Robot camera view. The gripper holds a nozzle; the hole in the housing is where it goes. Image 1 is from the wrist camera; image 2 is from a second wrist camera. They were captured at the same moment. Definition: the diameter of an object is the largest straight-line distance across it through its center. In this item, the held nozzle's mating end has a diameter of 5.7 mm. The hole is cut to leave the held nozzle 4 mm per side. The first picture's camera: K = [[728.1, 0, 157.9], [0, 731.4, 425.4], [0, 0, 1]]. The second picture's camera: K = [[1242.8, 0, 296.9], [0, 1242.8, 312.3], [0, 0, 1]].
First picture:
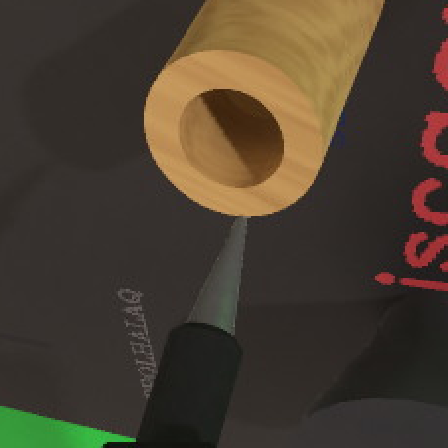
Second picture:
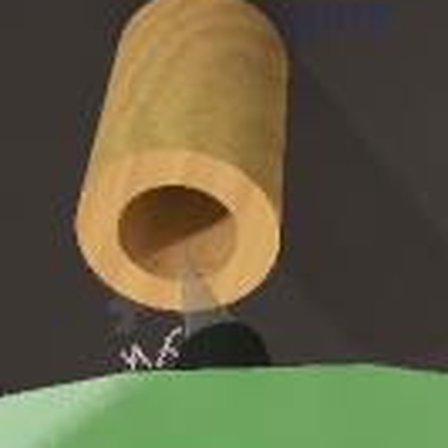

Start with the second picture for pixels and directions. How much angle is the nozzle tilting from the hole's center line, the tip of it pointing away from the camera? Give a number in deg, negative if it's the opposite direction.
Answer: 6
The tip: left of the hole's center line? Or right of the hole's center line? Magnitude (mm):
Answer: 1.0 mm right
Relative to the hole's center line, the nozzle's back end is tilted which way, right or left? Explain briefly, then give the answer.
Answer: Tip at (184, 259)
10 mm back along its center line: (205, 318)
If it were straight, that would be at (175, 324)
The difference has a component of 29.0 px right
At about 10.28 px/mm, that's 29.0 / 10.28 = 2.8 mm
Its back end leans asin(2.8 / 10) = 16° that way, so its tip points left
Answer: right
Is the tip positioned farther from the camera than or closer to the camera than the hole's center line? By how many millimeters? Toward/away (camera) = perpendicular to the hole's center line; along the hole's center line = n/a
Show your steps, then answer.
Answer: The second picture: tip at (184, 259), hole at (178, 234)
The first picture: tip at (242, 217), hole at (230, 141)
Let g be the gap along the axis, d the offset away from the second picture's camera, and s the offset to the right in the second picture
s ≈ 1.0 mm
In the second picture it looks 2.5 mm out along the axis: 0.62 g + 0.78 d = 2.5
In the first picture it looks 5.3 mm across the axis (right is positive): -0.98 d + 0.19 s = 5.3
Solving: g = 10.6 mm, d = -5.2 mm
Answer: 5.2 mm closer
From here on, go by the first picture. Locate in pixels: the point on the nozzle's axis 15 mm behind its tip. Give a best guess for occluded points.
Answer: (208, 333)
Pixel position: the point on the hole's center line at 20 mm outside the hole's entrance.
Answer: (174, 251)
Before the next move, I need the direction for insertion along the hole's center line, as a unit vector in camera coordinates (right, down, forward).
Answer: [0.36, -0.79, 0.49]
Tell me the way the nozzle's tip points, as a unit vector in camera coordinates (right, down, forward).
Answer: [0.28, -0.93, 0.23]
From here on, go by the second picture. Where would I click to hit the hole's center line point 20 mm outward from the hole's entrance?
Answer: (160, 357)
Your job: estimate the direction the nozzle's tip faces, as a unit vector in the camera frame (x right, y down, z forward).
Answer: [-0.28, -0.60, 0.75]
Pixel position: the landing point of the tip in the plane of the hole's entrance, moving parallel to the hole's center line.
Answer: (192, 199)
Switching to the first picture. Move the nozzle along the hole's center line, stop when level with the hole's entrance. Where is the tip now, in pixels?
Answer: (267, 162)
